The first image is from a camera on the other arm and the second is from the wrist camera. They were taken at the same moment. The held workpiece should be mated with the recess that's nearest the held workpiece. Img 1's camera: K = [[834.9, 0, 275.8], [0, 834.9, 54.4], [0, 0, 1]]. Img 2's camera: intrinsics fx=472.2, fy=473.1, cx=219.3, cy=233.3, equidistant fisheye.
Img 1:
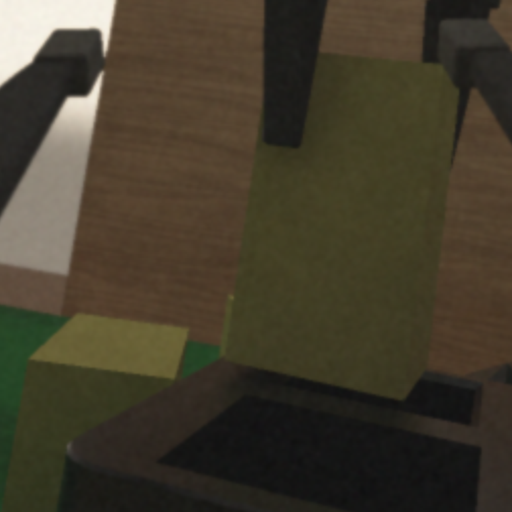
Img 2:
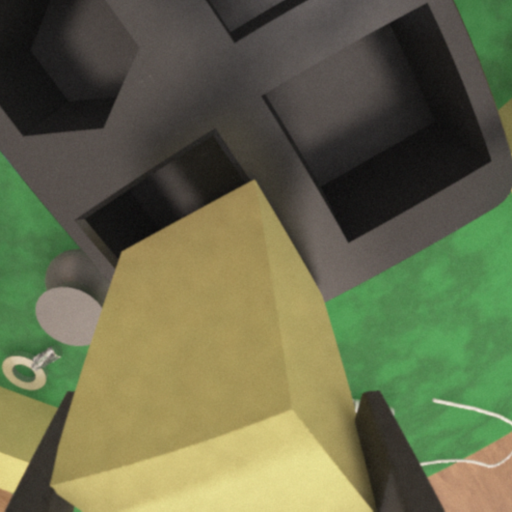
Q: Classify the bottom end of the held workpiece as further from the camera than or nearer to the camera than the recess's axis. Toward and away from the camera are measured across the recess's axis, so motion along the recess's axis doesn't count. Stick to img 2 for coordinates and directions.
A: further
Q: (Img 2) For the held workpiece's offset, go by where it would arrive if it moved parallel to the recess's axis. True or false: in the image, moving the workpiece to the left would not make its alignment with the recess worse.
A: True
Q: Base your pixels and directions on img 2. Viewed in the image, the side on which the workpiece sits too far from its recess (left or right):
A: Right
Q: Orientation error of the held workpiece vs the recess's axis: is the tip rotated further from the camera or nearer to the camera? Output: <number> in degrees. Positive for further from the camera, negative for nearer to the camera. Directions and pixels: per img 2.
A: 0
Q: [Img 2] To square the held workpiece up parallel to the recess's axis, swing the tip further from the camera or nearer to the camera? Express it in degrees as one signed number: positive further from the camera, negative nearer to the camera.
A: 0
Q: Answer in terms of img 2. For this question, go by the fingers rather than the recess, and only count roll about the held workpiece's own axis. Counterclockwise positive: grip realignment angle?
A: -31°
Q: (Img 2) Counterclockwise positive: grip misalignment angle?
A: +31°
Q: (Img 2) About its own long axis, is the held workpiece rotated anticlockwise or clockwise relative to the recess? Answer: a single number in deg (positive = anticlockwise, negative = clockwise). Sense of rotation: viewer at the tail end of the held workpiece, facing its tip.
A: -2
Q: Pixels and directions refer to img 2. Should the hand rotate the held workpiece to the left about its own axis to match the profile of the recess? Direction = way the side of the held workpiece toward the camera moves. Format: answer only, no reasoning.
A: yes
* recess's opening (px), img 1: x=383, y=382
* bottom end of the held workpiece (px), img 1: x=332, y=363
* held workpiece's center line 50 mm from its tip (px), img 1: x=356, y=176
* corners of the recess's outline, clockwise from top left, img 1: x=276, y=382, x=316, y=350, x=476, y=382, x=470, y=423
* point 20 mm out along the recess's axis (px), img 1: x=392, y=305
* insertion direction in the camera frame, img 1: [-0.14, 0.98, -0.14]
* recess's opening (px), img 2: x=190, y=242
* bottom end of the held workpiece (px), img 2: x=225, y=274
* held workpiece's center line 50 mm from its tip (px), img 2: x=226, y=398
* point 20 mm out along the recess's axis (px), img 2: x=186, y=279
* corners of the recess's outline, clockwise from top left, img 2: x=82, y=222, x=213, y=137, x=296, y=262, x=173, y=326
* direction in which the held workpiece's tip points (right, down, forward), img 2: [0.00, -0.47, 0.88]
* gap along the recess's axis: 3 mm
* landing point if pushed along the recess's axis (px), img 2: x=224, y=269
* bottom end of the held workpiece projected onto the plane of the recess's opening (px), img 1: x=330, y=374
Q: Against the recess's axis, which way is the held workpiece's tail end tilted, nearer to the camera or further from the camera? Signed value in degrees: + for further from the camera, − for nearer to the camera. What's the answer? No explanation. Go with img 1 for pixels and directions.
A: 0
